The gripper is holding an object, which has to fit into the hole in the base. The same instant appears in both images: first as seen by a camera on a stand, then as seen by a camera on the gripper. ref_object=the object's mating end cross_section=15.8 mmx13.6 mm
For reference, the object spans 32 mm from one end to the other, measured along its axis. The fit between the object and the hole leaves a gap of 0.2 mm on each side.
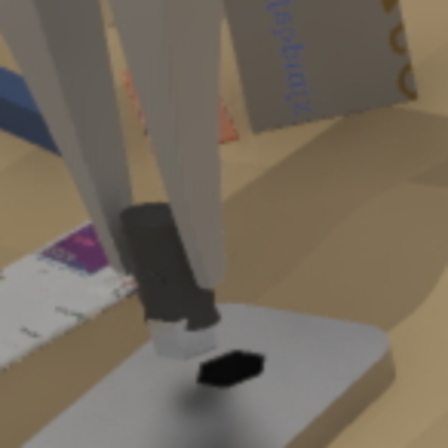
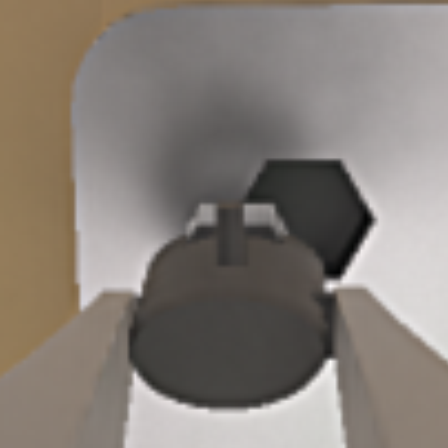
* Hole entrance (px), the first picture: (230, 368)
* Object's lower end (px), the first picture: (189, 344)
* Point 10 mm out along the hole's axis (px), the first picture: (221, 329)
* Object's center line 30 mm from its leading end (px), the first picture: (158, 223)
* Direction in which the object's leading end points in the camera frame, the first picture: [0.21, 0.91, 0.35]
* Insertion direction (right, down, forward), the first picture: [0.19, 0.91, 0.37]
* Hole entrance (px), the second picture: (303, 221)
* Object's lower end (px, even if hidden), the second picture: (237, 260)
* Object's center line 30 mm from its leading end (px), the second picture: (228, 347)
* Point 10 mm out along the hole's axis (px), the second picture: (307, 243)
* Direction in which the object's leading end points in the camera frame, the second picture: [0.02, -0.24, 0.97]
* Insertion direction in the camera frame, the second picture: [-0.01, -0.24, 0.97]
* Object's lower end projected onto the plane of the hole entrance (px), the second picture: (237, 245)
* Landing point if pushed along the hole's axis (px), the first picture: (195, 370)

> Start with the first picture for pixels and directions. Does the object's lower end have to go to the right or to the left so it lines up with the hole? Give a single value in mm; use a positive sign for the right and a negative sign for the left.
8

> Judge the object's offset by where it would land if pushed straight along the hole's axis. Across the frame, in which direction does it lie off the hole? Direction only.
left

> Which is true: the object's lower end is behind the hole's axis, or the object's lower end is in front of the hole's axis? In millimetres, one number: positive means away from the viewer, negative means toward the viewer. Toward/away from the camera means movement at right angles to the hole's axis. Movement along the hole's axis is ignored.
3

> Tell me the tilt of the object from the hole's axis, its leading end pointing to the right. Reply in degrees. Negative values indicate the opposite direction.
1

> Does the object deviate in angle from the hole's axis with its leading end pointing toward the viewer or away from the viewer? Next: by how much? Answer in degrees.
Toward, 1°
